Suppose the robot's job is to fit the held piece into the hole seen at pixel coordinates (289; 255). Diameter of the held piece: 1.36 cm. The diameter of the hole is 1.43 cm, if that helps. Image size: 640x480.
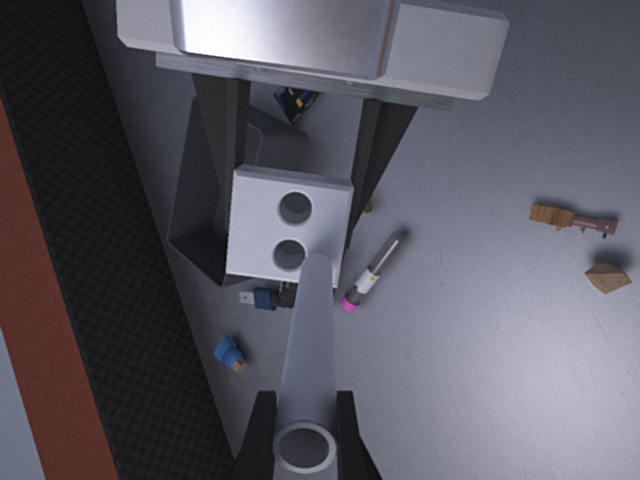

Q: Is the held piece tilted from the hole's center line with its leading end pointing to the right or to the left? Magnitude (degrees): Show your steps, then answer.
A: Leading end at (316, 268)
50 mm back along its center line: (312, 324)
If it were straight, that would be at (315, 324)
The difference has a component of 2.3 px to the left
At about 3.13 px/mm, that's 2.3 / 3.13 = 0.7 mm
Its back end leans asin(0.7 / 50) = 1° that way, so its leading end points to the right
So: Right, 1°

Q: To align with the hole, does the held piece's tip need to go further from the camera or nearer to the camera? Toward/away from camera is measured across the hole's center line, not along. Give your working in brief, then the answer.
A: Leading end at (316, 268), hole at (289, 255)
Gap along the axis ≈ 4.7 mm
Pushed straight in, it lands at (316, 264)
Its miss has a component of 5.6 px further from the camera
Scale that way ≈ 2.11 px/mm
Offset = 5.6 / 2.11 = 2.7 mm
So: Nearer

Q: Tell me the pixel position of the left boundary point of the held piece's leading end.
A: (301, 266)

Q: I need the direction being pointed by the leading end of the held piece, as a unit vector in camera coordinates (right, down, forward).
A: [0.02, -0.30, 0.95]

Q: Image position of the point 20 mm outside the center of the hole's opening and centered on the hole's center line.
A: (285, 272)
